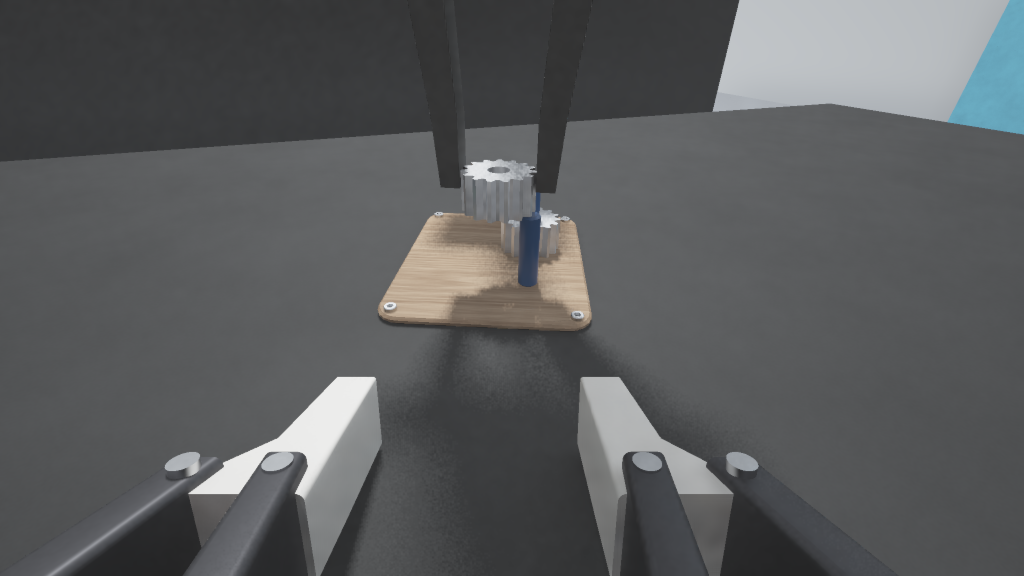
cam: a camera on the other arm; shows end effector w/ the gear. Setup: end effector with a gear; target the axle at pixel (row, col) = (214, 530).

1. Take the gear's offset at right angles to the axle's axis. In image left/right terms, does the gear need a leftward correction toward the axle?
No
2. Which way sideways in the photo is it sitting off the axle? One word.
left
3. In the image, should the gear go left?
No
